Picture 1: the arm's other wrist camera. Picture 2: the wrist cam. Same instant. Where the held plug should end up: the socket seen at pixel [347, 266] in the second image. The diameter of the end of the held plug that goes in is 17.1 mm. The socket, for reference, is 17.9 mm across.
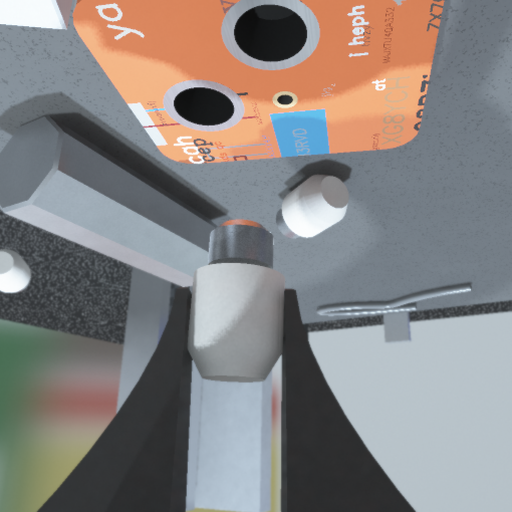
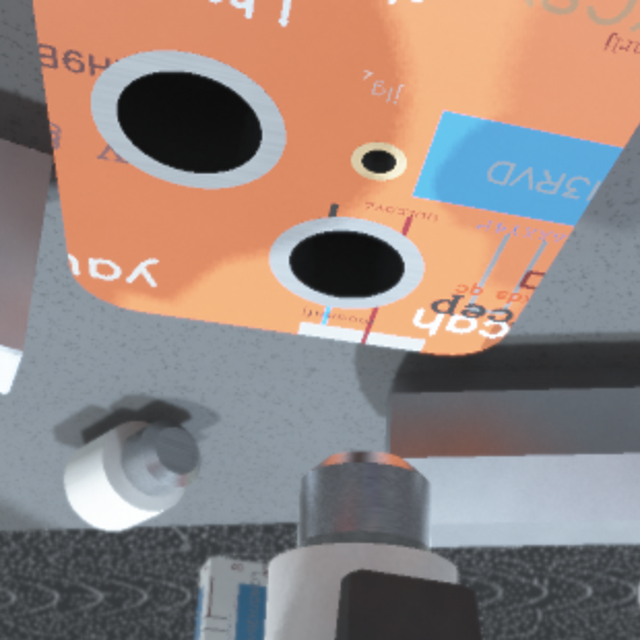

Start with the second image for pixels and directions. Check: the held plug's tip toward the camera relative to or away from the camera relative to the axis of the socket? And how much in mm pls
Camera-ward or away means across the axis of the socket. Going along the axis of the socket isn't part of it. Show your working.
The second image: tip at [366, 468], socket at [347, 266]
The first image: tip at [242, 228], socket at [204, 107]
Let g be the gap along the axis, d the offset away from the second image's camera, and s the offset to the right in the second image
s ≈ 3.8 mm
In the second image it looks 25.4 mm out along the axis: 0.82 g + 0.57 d - 0.01 s = 25.4
In the first image it looks 12.4 mm across the axis (right is positive): -0.87 d + 0.49 s = 12.4
Solving: g = 39.4 mm, d = -12.1 mm
Answer: 12.1 mm toward
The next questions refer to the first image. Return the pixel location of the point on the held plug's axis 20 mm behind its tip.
[238, 300]
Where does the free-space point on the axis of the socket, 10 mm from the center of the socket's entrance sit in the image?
[202, 136]
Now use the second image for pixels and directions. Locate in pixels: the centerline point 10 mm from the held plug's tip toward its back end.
[364, 541]
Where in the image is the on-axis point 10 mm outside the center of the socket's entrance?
[344, 322]
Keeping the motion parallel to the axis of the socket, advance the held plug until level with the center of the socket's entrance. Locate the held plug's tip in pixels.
[374, 217]
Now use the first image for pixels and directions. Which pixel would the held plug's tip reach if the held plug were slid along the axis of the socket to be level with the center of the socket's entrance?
[246, 107]
